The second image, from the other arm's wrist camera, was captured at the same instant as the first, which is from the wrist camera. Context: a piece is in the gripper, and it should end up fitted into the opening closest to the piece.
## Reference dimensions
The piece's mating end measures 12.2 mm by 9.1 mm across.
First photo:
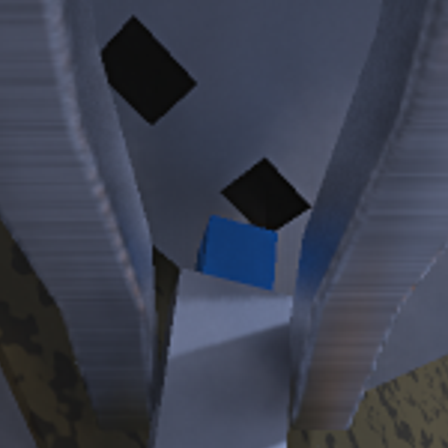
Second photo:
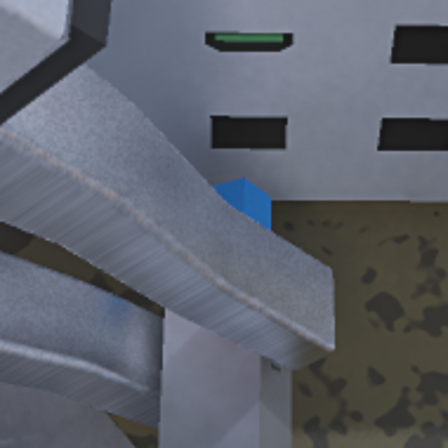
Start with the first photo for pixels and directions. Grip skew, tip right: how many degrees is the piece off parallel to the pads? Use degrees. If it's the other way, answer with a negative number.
6

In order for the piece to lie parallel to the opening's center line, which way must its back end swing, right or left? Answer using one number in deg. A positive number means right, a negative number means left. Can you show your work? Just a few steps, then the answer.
Tip at x=236, y=241
30 mm back along its center line: x=222, y=378
If it were straight, that would be at x=233, y=373
The difference has a component of 10.9 px left
At about 6.22 px/mm, that's 10.9 / 6.22 = 1.8 mm
Its back end leans asin(1.8 / 30) = 3° that way, so its tip points right
Answer: 3

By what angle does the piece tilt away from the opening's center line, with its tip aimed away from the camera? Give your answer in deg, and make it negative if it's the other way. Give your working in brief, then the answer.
Tip at x=236, y=241
30 mm back along its center line: x=222, y=378
If it were straight, that would be at x=233, y=373
The difference has a component of 6.0 px farther from the camera
At about 3.97 px/mm, that's 6.0 / 3.97 = 1.5 mm
Its back end leans asin(1.5 / 30) = 3° that way, so its tip points closer to the camera
Answer: -3

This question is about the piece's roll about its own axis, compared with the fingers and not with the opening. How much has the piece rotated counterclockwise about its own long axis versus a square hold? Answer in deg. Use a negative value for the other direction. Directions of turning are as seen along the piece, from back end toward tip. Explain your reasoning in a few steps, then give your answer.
Across its tip, its midline runs from x=205, y=233 to x=267, y=249
Square in the fingers, that would run from x=204, y=238 to x=269, y=243
So it's rolled about 14° clockwise
Answer: -14

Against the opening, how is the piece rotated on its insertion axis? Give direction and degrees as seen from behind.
Anticlockwise 33°

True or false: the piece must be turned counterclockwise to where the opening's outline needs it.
False

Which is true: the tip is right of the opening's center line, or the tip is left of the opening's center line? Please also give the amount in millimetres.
5.2 mm left
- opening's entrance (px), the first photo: x=265, y=199
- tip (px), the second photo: x=229, y=194
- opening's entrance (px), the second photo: x=248, y=133
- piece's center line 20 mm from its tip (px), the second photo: x=227, y=296
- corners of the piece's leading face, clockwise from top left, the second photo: x=190, y=192, x=244, y=177, x=269, y=196, x=216, y=210
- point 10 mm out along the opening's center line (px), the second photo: x=248, y=178
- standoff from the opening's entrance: 10.9 mm
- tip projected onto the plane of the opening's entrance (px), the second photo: x=231, y=144
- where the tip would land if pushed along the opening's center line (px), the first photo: x=238, y=200
